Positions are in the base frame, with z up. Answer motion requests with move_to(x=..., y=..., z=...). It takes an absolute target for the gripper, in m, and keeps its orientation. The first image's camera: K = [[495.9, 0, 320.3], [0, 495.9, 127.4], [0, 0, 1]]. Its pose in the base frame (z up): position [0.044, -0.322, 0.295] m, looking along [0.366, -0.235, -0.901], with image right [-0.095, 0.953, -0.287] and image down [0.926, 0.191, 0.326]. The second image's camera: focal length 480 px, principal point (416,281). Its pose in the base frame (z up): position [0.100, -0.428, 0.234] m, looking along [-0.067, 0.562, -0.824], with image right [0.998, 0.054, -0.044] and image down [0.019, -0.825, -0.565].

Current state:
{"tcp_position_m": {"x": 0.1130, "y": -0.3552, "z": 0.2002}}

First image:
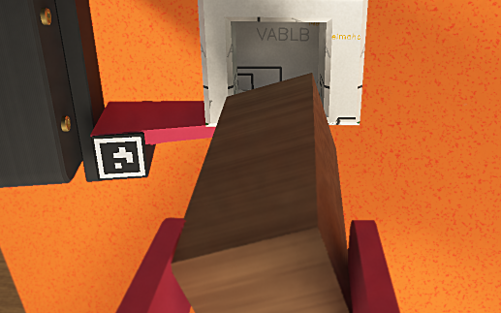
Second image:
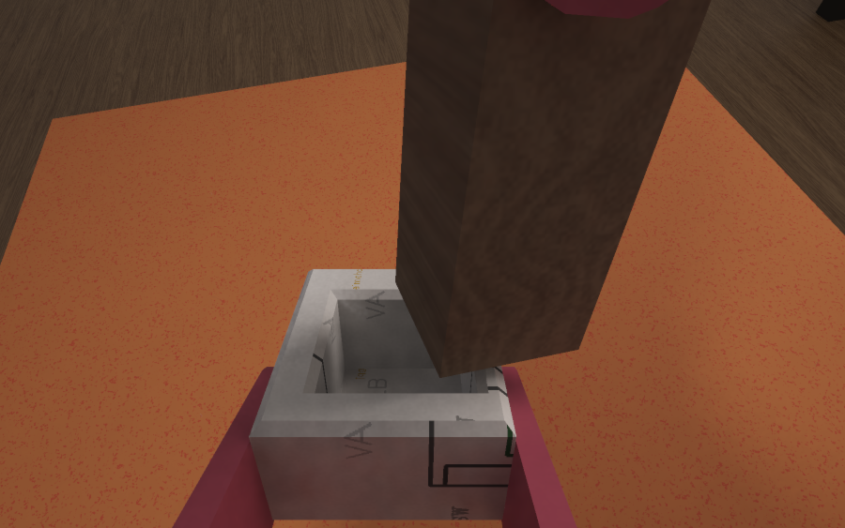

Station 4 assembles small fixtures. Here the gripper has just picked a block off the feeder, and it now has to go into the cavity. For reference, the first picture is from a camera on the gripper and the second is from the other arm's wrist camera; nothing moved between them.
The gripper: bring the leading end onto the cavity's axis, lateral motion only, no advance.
move_to(x=0.0953, y=-0.3572, z=0.2014)
